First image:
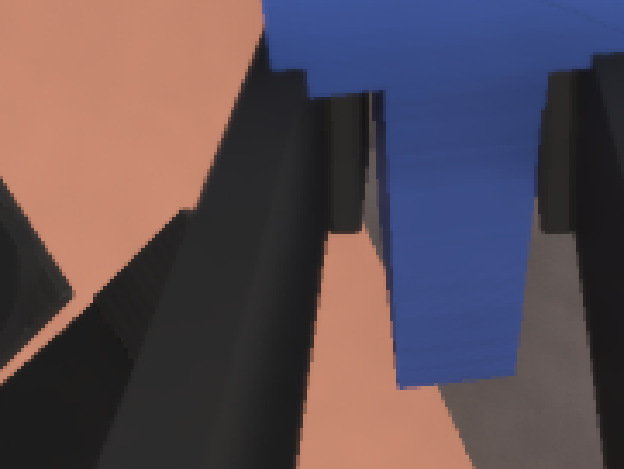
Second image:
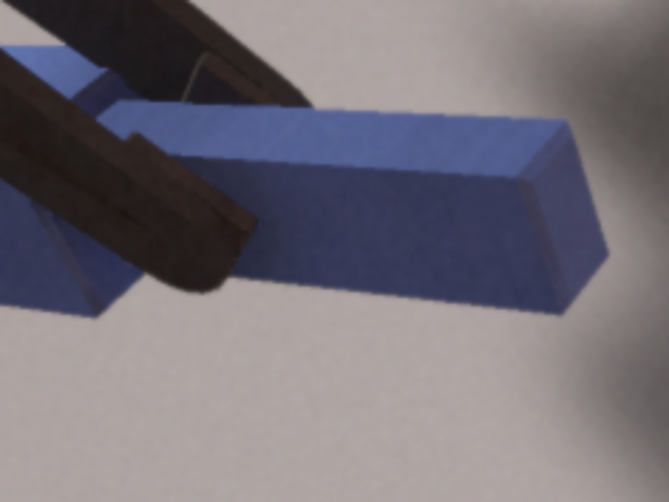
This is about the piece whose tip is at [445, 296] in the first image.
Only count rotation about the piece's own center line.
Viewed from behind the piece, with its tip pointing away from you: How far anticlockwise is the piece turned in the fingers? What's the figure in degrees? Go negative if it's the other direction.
7
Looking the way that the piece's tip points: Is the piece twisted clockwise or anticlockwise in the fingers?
anticlockwise
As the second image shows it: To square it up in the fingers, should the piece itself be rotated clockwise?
no
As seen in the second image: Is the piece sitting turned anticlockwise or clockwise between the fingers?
clockwise
